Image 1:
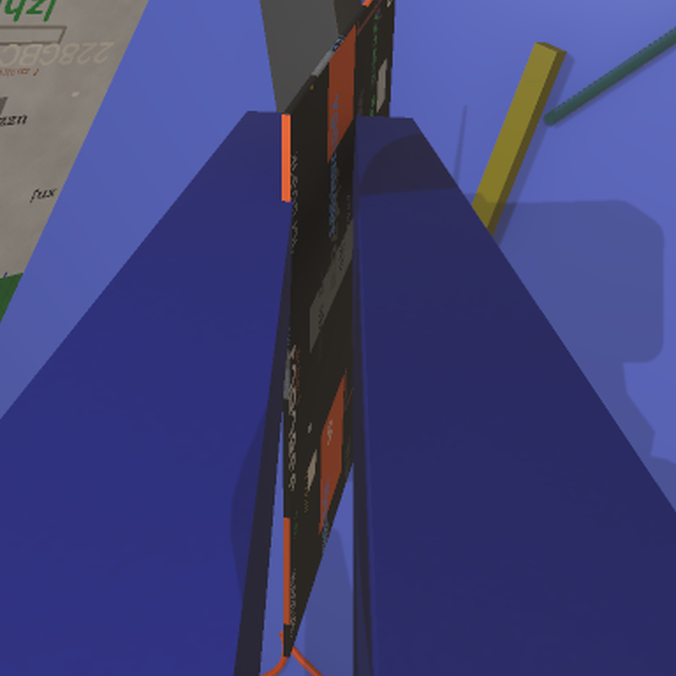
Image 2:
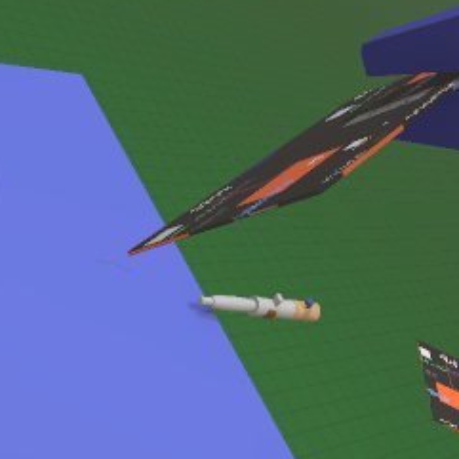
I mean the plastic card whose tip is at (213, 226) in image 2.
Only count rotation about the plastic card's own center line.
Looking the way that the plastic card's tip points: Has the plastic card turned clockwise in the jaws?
Yes

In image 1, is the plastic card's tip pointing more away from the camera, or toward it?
Away

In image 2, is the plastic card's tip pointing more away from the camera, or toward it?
Toward

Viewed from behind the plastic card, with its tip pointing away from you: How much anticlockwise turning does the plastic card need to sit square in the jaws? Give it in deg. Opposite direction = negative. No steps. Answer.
+14.4

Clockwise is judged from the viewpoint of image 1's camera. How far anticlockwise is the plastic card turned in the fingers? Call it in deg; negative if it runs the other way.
-14.4
